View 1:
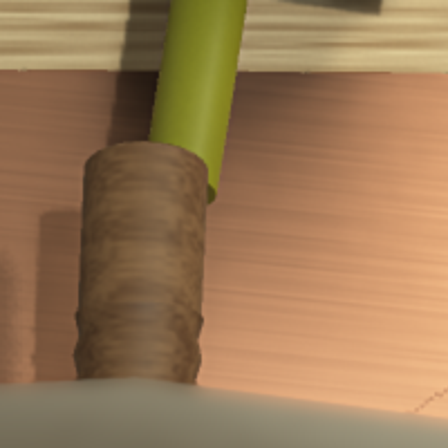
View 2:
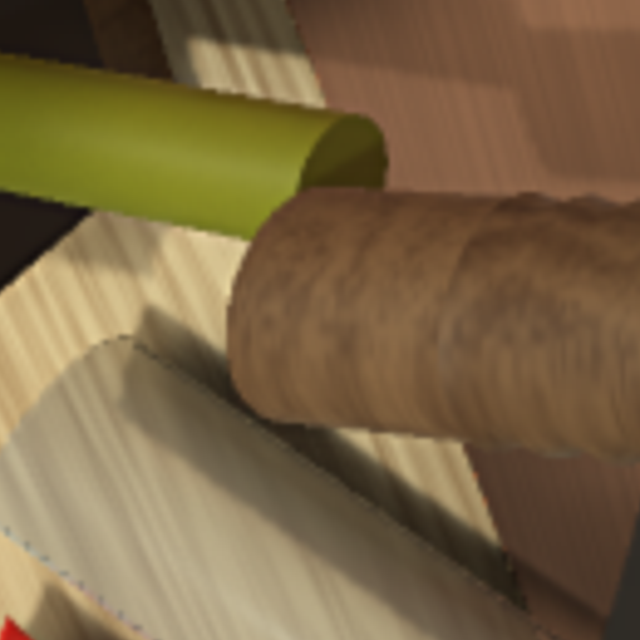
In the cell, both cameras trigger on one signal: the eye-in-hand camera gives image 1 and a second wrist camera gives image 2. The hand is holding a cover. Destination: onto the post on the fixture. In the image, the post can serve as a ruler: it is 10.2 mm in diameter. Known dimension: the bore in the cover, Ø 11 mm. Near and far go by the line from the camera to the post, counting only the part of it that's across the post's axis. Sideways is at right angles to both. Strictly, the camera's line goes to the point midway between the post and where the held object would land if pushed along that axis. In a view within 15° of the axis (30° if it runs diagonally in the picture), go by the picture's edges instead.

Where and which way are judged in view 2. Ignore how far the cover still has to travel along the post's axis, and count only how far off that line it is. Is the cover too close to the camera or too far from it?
Too close
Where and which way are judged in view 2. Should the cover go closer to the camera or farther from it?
Farther
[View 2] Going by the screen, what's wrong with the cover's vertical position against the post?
It's low
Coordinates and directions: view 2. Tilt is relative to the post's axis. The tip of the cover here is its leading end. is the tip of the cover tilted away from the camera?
yes
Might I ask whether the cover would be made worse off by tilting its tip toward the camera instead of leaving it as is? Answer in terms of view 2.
No
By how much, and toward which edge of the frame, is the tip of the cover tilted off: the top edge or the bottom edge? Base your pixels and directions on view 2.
6° toward the bottom edge
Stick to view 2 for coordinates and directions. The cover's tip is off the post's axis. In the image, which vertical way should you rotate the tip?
Up
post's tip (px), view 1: [178, 191]
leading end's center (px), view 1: [145, 169]
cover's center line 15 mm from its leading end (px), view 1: [140, 289]
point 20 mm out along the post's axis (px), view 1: [155, 338]
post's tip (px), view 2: [342, 184]
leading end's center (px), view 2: [304, 301]
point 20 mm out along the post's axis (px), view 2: [567, 227]
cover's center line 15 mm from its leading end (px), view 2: [473, 315]
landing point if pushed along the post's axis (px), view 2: [293, 298]
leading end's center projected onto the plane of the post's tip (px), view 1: [147, 161]
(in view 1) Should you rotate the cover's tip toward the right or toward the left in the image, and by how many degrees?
Toward the right, 7°
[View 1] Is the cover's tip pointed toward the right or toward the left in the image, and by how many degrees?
Toward the left, 7°
